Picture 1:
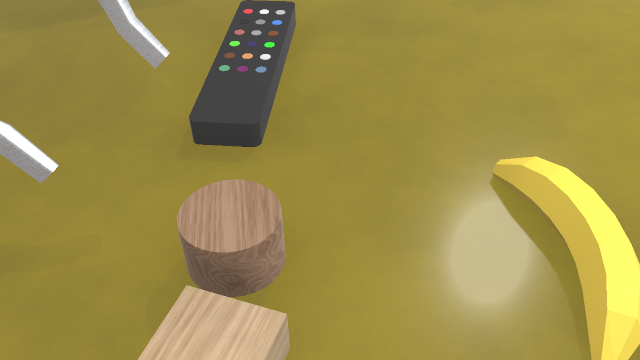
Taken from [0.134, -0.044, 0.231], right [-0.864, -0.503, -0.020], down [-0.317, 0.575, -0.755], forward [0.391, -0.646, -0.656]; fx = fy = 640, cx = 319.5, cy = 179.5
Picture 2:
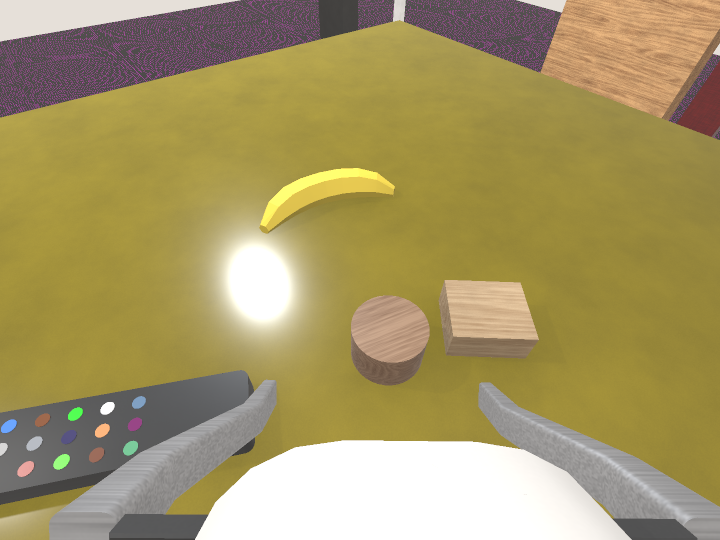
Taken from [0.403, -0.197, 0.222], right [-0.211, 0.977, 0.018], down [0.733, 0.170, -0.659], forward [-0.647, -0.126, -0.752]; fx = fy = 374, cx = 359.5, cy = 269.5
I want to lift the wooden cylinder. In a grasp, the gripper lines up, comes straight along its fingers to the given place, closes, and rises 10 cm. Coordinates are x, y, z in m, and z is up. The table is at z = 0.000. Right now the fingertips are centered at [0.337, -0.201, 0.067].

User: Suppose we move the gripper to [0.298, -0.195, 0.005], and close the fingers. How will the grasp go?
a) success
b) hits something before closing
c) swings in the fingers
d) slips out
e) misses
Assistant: d

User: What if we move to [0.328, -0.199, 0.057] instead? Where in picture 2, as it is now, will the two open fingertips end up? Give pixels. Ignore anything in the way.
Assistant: [290, 385] and [477, 387]

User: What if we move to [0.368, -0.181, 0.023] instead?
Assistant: [307, 506] and [496, 508]

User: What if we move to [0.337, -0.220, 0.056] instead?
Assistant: [239, 394] and [428, 396]

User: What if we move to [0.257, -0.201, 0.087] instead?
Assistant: [325, 232] and [489, 235]

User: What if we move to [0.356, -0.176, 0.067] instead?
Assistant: [320, 452] and [543, 454]

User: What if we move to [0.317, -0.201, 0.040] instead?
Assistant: [298, 378] and [465, 380]

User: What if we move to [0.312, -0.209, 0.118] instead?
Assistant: [259, 268] and [491, 271]
